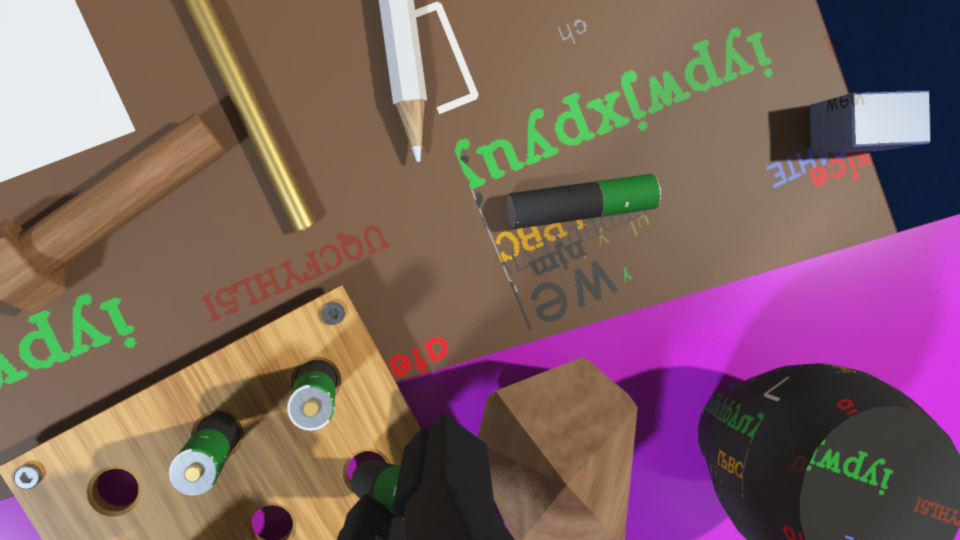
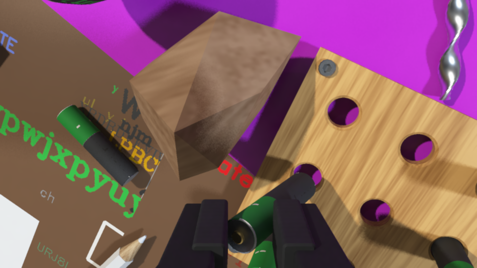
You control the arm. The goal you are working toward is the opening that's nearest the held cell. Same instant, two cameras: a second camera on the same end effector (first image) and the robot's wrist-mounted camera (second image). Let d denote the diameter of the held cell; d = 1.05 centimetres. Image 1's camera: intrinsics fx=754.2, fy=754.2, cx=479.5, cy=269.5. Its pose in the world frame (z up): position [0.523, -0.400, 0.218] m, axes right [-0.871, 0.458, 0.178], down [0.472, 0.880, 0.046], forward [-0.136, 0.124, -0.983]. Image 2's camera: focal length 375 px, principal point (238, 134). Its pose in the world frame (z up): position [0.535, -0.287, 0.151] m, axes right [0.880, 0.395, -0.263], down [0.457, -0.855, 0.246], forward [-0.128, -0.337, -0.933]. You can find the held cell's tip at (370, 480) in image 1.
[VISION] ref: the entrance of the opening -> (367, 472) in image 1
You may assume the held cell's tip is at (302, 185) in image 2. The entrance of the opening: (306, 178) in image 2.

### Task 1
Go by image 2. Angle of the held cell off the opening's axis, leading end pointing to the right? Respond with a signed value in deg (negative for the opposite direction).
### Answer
+17
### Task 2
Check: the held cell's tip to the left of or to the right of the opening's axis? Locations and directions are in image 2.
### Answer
Left
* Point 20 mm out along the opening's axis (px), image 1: (370, 497)
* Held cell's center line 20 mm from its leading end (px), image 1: (389, 486)
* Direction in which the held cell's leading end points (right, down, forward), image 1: [-0.36, 0.18, 0.92]
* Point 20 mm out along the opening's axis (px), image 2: (301, 199)
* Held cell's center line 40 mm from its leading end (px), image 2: (246, 230)
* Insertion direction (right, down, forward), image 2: [0.26, -0.25, 0.93]
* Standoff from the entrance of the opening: 8 mm
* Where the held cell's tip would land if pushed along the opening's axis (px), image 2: (304, 177)
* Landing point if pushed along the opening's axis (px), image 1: (369, 470)
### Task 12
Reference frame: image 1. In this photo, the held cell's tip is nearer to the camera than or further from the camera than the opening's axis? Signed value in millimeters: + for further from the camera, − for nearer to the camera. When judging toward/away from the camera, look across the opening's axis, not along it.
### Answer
0
